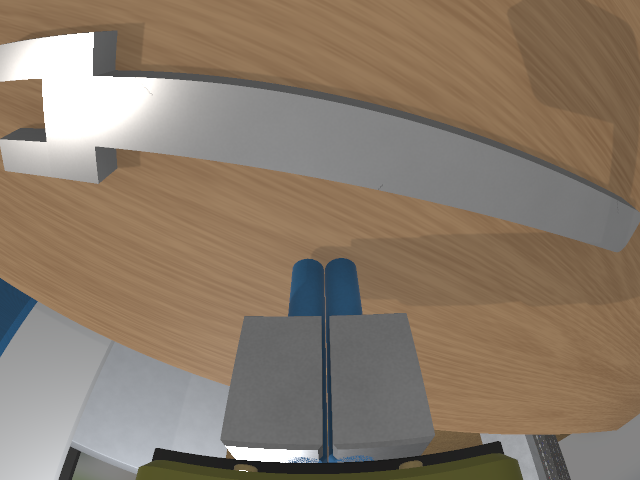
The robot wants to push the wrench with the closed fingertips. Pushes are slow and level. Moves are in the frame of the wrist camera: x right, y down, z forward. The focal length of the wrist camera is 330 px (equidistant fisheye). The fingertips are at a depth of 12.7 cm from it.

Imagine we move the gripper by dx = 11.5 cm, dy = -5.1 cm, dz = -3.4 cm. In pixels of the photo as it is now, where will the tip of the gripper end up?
[610, 150]

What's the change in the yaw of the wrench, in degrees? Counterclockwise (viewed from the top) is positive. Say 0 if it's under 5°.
15

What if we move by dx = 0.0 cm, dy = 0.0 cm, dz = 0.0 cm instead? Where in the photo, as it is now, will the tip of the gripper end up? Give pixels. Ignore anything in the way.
[324, 277]
